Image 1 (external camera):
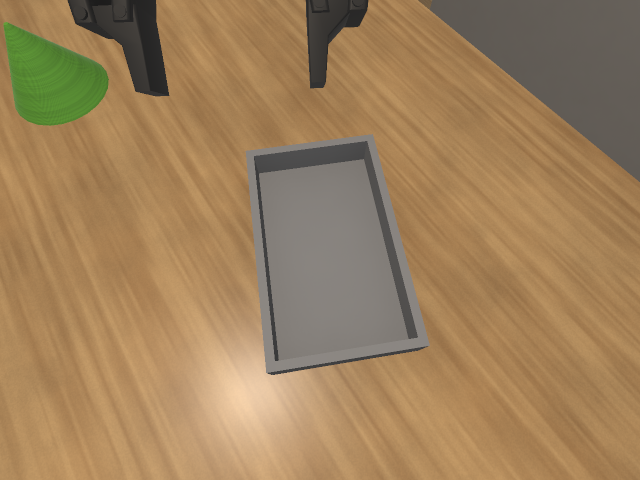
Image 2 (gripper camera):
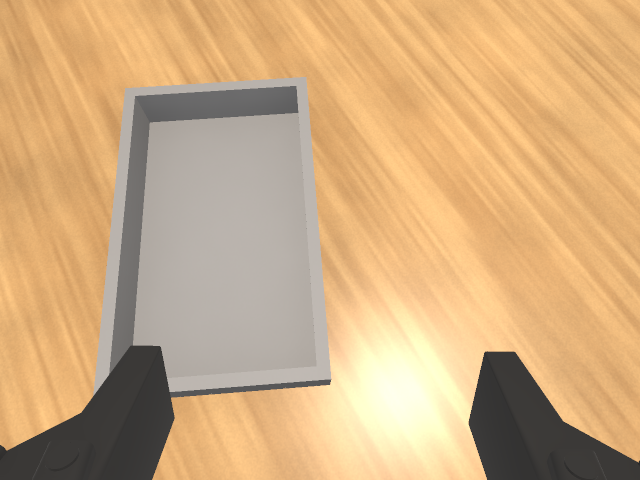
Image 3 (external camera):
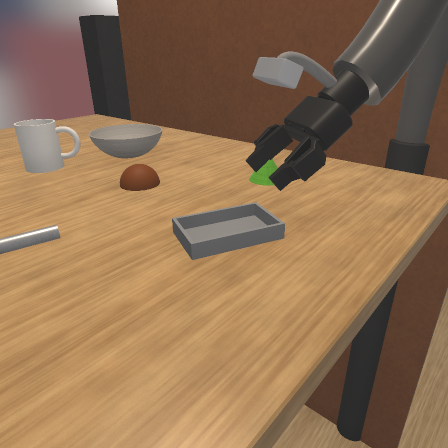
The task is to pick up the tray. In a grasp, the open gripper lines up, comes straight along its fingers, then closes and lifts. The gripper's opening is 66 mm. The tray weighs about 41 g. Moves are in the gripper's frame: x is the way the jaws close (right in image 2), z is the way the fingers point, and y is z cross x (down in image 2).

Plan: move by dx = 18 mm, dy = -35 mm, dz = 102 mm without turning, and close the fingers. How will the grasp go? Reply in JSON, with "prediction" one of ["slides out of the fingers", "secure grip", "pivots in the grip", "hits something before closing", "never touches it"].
{"prediction": "secure grip"}

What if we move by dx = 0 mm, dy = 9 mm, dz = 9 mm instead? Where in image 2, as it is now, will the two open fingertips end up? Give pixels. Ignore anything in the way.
[185, 384] and [458, 389]

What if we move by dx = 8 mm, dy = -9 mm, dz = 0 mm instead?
[202, 354] and [523, 359]

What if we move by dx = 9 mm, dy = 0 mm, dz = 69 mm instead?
[253, 236] and [443, 239]
